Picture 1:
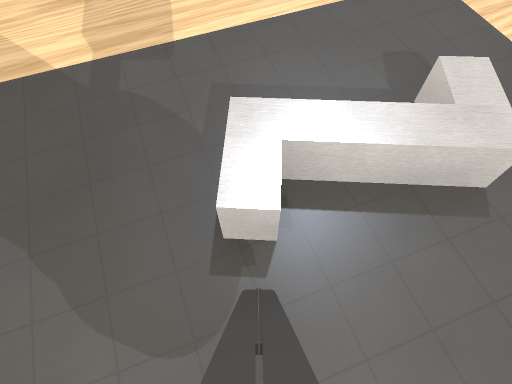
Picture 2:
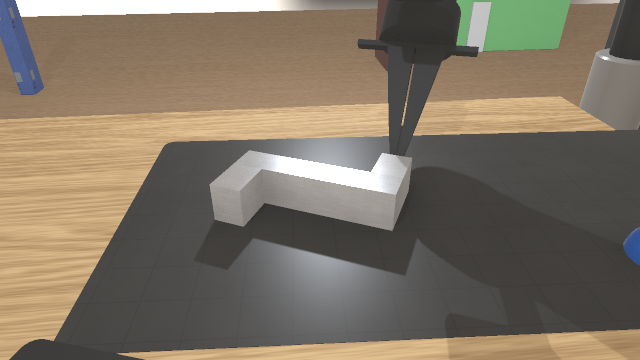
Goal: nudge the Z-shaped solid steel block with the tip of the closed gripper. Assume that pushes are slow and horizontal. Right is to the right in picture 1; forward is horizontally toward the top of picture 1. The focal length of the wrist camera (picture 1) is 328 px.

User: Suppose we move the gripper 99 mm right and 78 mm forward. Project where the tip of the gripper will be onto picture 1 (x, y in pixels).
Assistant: (452, 136)

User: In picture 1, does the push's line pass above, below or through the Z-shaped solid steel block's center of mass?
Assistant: Below it

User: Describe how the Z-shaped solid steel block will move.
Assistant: It slides, and turns counterclockwise by about 15° (seen from above).
